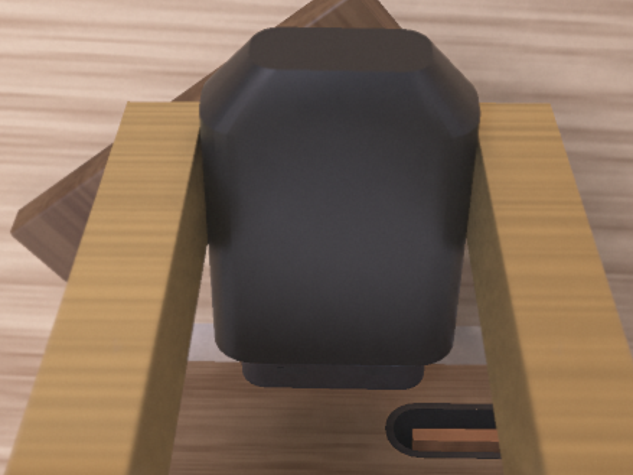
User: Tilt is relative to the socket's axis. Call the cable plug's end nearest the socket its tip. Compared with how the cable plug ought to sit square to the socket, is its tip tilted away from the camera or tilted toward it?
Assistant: Away from the camera
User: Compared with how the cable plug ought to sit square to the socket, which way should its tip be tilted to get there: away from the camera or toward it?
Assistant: Toward it
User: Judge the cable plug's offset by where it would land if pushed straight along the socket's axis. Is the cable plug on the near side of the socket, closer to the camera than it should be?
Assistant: No
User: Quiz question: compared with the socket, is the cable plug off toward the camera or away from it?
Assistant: Away from it
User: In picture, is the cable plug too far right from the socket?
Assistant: No
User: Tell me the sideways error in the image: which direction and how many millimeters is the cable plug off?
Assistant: Left, 18 mm
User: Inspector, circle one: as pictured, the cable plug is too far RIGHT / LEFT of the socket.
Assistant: Left
